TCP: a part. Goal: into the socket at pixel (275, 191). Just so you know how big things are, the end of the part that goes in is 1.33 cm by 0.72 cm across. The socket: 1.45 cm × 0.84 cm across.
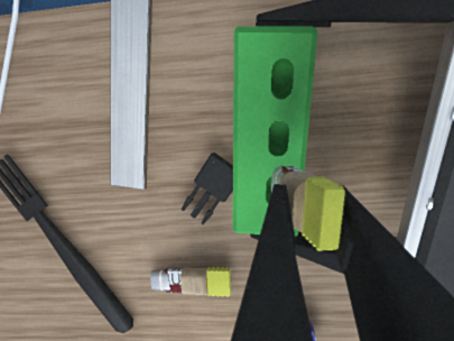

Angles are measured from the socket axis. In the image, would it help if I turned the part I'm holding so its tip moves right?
Yes
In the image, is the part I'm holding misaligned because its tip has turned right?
No
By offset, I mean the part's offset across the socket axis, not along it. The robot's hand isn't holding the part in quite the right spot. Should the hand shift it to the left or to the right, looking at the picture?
It should shift it to the left.
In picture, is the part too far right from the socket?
Yes
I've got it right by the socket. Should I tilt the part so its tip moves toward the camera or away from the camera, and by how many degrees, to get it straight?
Tip toward the camera, 9°
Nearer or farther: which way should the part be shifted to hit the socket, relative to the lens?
Farther
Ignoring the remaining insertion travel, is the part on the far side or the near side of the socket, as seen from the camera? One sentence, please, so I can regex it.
It is on the near side.
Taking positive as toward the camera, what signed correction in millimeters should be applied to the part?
-10.6 mm
